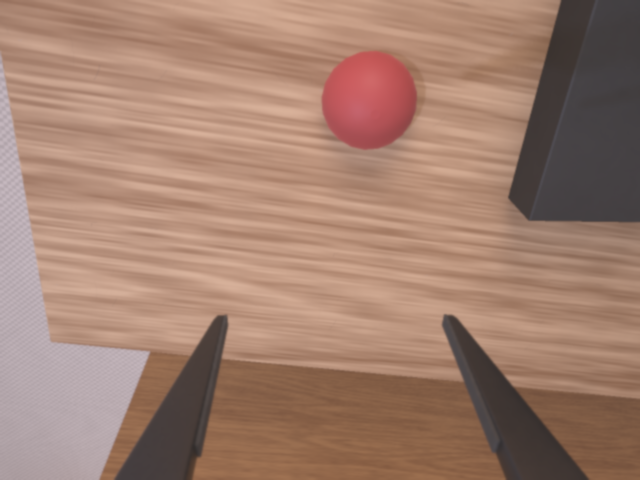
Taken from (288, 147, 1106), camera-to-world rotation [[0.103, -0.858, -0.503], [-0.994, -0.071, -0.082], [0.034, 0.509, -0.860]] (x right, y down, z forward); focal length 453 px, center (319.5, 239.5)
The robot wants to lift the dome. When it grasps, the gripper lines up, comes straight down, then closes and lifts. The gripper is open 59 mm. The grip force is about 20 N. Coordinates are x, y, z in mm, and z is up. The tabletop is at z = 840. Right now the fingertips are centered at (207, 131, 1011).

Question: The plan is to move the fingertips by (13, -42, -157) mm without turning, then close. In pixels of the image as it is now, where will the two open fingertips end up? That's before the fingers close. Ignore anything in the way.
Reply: (342, 121) and (446, 123)

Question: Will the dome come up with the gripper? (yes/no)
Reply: no

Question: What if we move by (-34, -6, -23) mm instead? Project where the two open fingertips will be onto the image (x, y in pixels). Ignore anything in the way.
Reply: (253, 351) and (418, 350)

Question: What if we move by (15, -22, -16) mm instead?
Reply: (311, 245) and (511, 246)

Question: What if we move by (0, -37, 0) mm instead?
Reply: (362, 327) and (568, 326)
